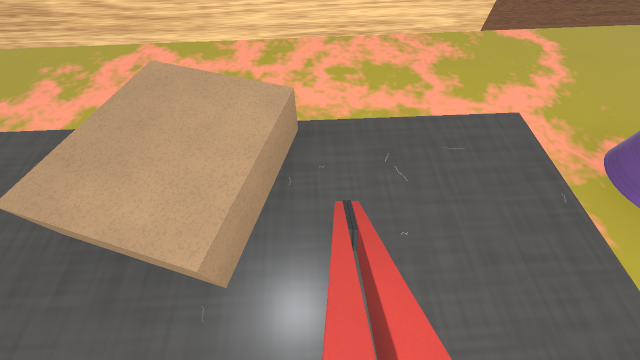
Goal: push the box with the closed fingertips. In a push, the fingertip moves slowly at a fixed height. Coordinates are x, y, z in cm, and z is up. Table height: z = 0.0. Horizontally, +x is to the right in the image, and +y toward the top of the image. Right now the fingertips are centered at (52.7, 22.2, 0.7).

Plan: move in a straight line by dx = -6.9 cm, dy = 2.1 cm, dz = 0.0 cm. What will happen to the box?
It slides along with almost no turn.

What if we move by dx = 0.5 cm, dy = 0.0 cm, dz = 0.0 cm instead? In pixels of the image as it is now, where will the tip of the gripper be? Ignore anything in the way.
(356, 208)
